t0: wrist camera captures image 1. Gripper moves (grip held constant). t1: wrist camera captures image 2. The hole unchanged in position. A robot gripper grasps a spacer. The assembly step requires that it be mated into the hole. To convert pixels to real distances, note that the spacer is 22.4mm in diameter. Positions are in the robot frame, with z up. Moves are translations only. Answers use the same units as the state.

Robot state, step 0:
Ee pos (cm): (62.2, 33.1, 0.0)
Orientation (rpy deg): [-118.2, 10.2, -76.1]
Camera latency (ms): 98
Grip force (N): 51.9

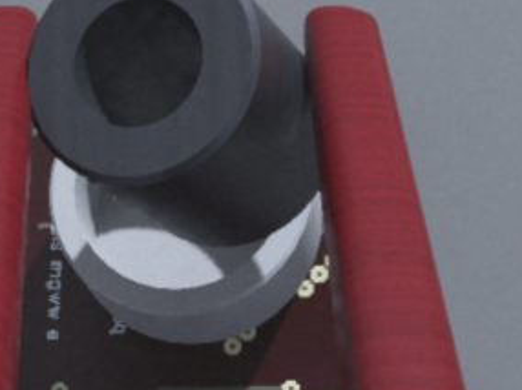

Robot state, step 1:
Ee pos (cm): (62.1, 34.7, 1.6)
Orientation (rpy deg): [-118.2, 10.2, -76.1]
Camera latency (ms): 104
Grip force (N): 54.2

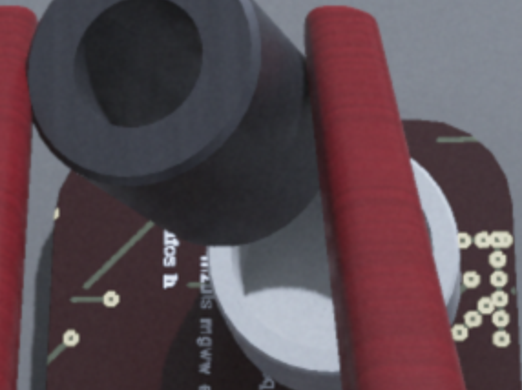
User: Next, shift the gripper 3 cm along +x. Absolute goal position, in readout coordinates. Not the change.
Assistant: (65.1, 34.7, 1.6)

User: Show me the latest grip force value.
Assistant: 54.2 N
